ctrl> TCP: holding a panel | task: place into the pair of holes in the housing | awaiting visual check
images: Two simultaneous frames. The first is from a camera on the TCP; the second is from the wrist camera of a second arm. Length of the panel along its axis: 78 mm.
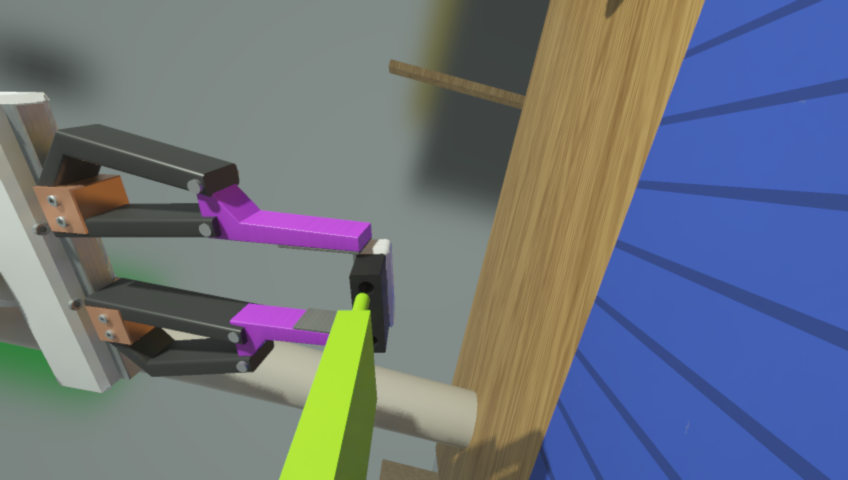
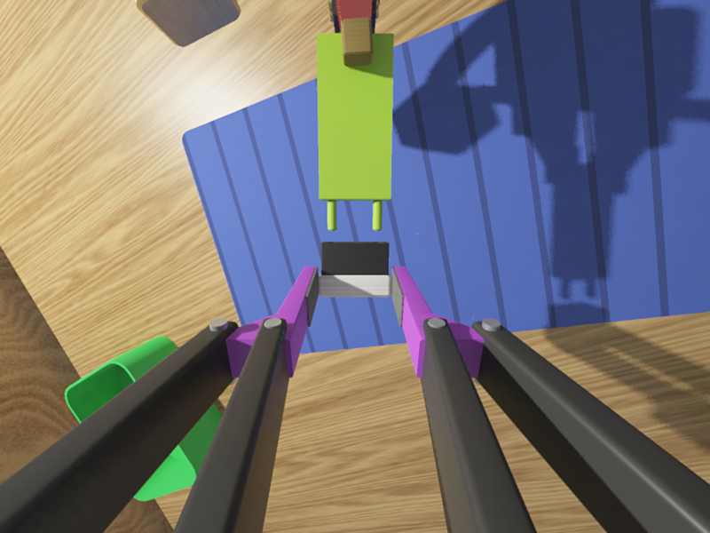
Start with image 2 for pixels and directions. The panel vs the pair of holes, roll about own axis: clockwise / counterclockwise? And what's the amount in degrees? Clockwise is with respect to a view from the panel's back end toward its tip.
0 degrees

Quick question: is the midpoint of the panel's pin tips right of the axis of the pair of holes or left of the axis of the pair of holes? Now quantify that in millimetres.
0.0 mm

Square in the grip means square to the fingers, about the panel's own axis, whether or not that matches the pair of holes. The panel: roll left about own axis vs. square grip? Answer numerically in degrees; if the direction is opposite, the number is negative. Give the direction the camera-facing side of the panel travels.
-1

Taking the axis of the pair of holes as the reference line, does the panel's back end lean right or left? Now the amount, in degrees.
0 degrees
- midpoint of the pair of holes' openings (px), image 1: (368, 315)
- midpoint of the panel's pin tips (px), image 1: (365, 326)
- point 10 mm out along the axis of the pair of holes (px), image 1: (363, 336)
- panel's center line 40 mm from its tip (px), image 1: (339, 443)
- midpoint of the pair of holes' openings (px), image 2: (355, 242)
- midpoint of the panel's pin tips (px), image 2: (354, 230)
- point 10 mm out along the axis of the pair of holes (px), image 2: (355, 220)
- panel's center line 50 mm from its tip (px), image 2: (355, 111)
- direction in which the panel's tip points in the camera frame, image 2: [0.00, 0.99, 0.15]
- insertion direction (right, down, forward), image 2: [0.00, 0.99, 0.15]
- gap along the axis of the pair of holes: 5.4 mm
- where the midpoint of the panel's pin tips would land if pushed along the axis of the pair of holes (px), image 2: (354, 242)
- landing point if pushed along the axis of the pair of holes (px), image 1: (367, 315)

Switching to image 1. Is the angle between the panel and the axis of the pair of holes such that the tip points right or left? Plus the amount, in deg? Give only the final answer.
0 degrees
